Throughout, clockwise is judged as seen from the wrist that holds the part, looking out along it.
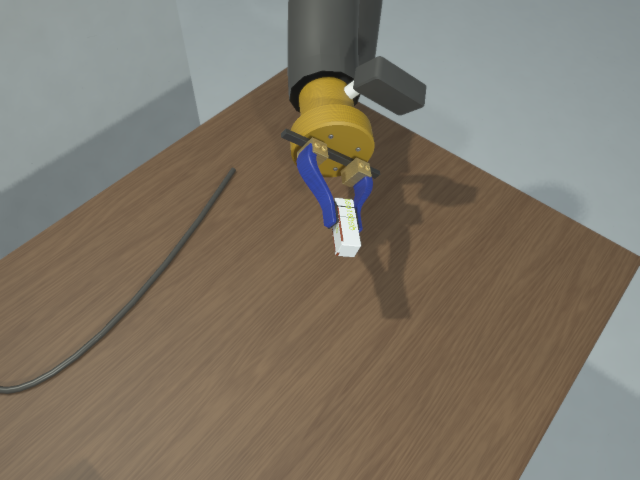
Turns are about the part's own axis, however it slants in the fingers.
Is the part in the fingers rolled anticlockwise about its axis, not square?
no
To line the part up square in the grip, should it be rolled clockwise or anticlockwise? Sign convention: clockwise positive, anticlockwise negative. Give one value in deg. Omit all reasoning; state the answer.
-21
